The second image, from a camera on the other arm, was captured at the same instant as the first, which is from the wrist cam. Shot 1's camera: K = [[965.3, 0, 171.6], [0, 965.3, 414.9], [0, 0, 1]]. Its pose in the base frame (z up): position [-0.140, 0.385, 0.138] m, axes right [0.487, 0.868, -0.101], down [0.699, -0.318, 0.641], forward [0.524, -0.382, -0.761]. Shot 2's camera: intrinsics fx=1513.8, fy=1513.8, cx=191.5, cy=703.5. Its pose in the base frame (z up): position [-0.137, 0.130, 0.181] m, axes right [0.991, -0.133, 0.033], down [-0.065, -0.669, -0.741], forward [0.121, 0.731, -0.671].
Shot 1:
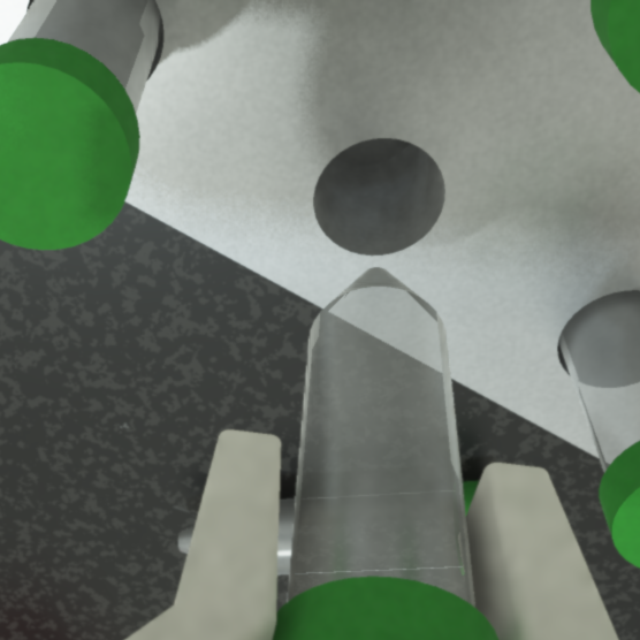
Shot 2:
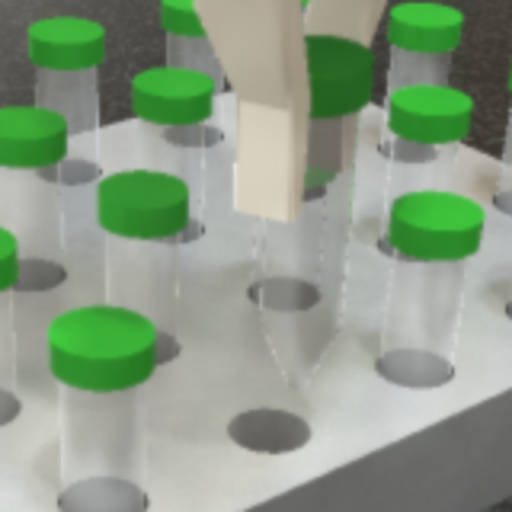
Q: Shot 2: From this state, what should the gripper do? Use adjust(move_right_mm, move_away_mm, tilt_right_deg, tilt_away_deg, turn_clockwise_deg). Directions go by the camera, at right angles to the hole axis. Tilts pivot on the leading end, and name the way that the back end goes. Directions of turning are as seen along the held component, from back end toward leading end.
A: adjust(-4.3, 1.6, 1, 3, 0)
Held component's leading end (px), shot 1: [376, 280]
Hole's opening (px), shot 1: [378, 199]
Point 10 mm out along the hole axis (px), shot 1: [383, 240]
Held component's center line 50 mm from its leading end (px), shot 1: [379, 621]
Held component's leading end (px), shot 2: [297, 384]
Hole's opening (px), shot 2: [269, 430]
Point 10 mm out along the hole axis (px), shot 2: [273, 383]
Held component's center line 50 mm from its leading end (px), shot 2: [314, 113]
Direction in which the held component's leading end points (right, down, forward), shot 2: [-0.01, 0.71, 0.71]
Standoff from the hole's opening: 11.2 mm
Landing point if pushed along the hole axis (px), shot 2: [292, 437]
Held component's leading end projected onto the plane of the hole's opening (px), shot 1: [370, 232]
